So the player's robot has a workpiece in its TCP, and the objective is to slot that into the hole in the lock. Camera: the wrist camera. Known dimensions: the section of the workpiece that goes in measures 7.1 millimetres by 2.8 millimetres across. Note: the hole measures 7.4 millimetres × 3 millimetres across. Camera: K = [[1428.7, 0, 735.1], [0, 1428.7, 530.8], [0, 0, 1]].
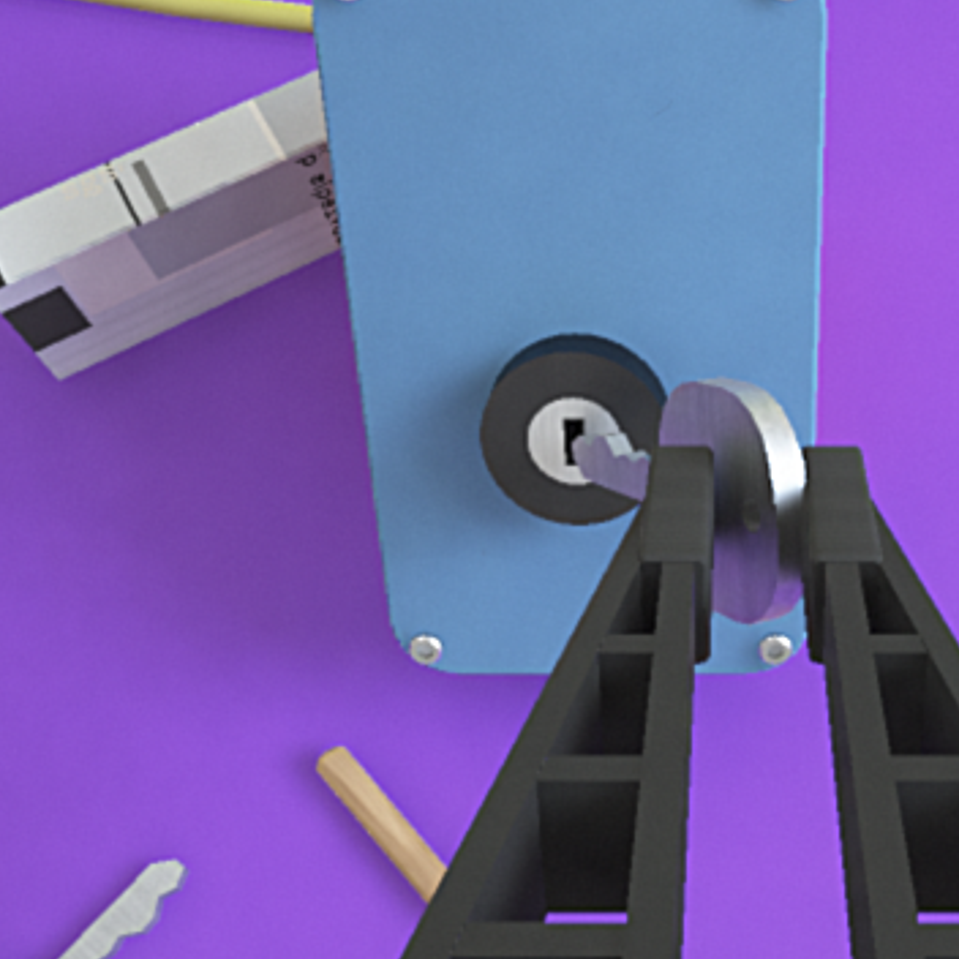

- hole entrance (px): x=574, y=441
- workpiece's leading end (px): x=581, y=448
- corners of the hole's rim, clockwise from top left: x=562, y=417, x=584, y=417, x=586, y=465, x=565, y=465
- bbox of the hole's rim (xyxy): [562, 417, 586, 465]
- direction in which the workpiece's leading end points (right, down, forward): [-0.49, -0.19, 0.85]
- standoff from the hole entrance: 2.4 mm
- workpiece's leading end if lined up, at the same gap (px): x=572, y=448
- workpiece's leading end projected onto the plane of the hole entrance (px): x=583, y=441
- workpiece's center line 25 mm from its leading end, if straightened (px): x=562, y=531
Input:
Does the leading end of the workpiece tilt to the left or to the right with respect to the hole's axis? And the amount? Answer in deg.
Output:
24.8° left
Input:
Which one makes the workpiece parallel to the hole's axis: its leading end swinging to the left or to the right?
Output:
right
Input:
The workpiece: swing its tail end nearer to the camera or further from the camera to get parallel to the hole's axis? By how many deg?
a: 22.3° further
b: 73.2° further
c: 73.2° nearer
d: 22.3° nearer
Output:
a
